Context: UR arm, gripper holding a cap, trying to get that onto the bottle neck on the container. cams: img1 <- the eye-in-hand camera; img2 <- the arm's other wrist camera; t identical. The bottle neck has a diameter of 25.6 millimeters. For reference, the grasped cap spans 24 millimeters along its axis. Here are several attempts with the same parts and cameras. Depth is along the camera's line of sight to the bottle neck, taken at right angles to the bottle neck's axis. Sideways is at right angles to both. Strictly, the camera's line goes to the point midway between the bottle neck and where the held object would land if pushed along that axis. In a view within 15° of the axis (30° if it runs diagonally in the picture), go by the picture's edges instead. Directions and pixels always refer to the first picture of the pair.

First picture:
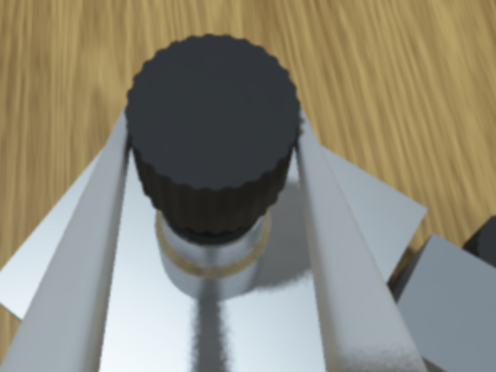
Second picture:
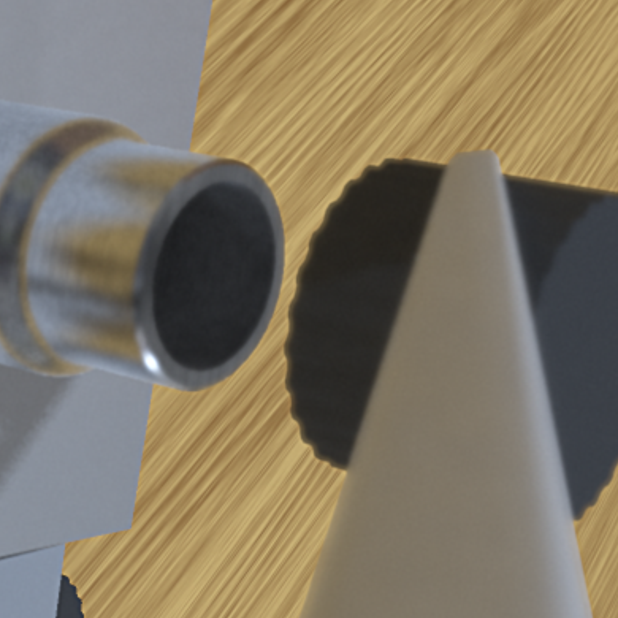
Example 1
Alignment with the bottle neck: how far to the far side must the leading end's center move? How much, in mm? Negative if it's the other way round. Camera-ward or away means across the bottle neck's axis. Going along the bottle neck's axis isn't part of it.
0

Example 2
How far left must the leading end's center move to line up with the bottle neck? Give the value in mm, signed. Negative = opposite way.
0

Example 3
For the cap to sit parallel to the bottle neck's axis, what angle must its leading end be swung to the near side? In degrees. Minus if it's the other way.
0
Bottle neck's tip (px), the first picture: [212, 194]
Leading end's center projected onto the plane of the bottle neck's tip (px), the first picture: [212, 195]

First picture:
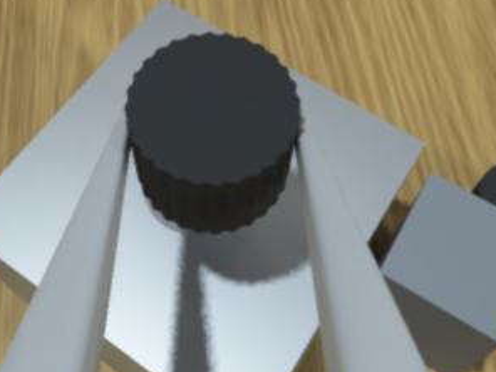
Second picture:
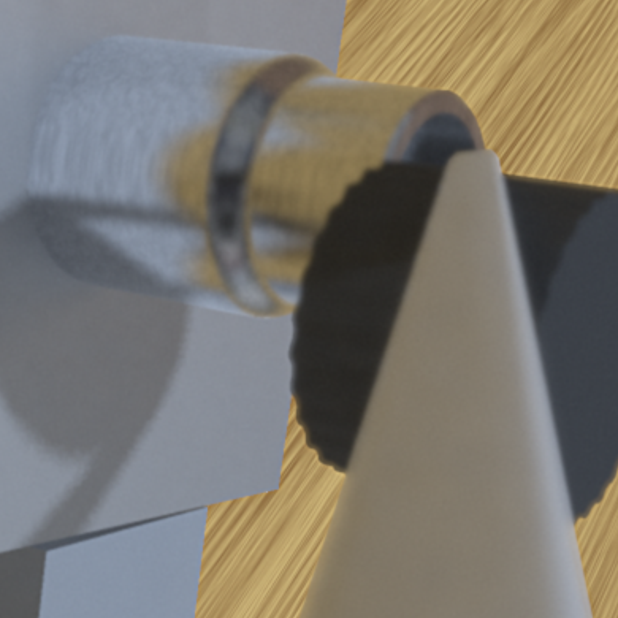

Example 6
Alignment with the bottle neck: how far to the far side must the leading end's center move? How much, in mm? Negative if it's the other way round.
14

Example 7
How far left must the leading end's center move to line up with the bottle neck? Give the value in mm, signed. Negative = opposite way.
4

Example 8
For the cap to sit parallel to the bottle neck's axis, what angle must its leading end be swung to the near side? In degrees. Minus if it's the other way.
0
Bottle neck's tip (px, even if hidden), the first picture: [194, 102]
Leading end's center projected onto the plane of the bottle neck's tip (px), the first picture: [212, 161]

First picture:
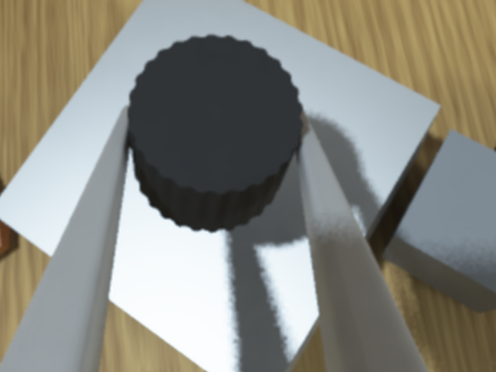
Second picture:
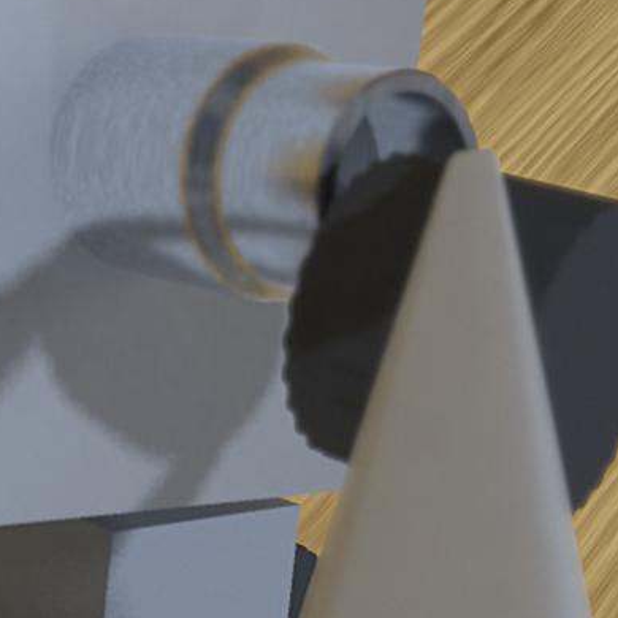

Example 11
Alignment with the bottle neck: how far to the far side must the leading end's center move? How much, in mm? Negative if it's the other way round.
14

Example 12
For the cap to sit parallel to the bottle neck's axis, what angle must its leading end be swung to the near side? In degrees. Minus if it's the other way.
-1
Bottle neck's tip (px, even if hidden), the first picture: [182, 111]
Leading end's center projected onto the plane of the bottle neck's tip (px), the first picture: [211, 163]
